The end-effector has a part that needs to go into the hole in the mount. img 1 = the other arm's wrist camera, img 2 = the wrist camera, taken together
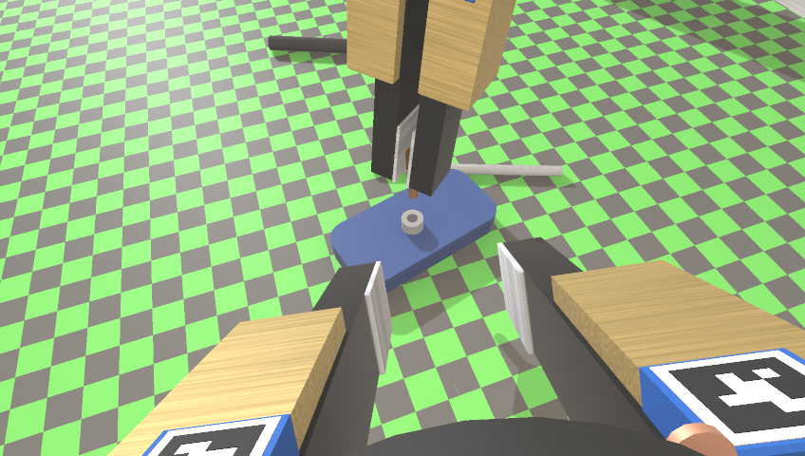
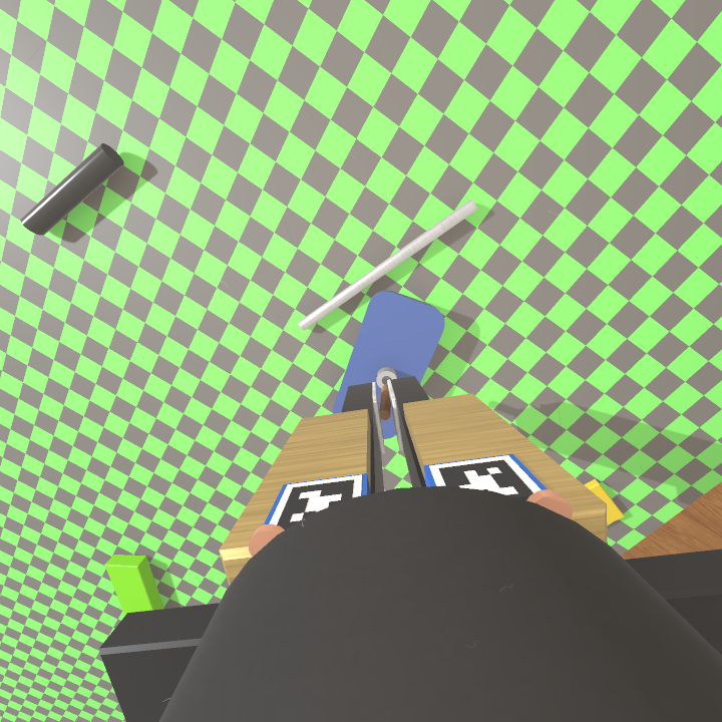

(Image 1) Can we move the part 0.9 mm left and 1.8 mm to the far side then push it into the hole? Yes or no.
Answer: No. That move goes the wrong way. Move the part 0.9 mm left and 1.8 mm to the near side. Then push it straight in.

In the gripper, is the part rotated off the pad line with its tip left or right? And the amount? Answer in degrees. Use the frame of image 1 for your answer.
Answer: Can't tell exactly from this view: somewhere between 18° left and 16° right. A closer look or another angle would help.
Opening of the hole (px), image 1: (412, 218)
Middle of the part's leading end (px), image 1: (413, 195)
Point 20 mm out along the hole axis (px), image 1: (411, 195)
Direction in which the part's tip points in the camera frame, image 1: [0.06, 0.62, 0.78]
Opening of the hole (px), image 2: (386, 380)
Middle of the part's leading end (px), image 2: (386, 388)
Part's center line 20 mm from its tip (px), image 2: (385, 403)
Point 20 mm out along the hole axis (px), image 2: (387, 393)
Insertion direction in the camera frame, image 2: [0.08, -0.31, 0.95]
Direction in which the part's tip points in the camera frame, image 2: [0.11, -0.32, 0.94]
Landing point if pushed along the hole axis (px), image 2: (386, 377)
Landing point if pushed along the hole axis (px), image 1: (413, 215)
